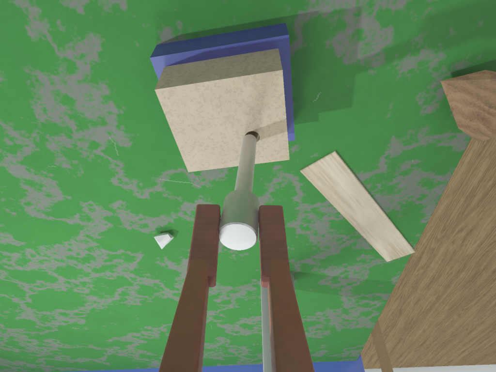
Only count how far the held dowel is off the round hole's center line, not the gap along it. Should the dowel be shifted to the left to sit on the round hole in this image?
No

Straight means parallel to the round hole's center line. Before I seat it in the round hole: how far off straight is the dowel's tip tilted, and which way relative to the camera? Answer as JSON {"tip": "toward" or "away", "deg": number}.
{"tip": "away", "deg": 8}

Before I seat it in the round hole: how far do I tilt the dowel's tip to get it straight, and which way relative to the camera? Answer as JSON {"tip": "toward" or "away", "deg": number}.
{"tip": "toward", "deg": 8}

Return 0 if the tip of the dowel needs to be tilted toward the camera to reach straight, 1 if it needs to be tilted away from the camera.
0

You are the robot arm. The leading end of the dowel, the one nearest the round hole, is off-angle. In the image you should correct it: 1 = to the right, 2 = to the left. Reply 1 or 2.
2
